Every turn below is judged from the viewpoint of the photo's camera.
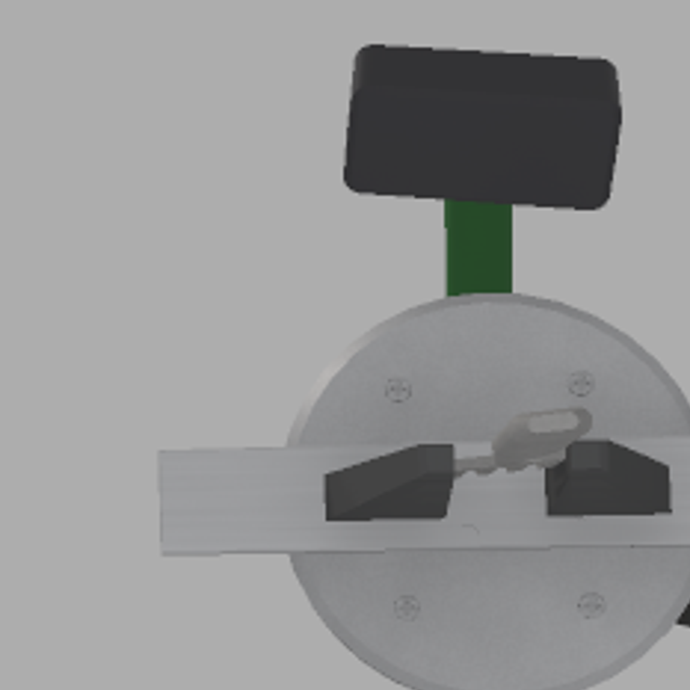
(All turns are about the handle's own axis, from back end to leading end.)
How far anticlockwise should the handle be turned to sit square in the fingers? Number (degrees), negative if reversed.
-5
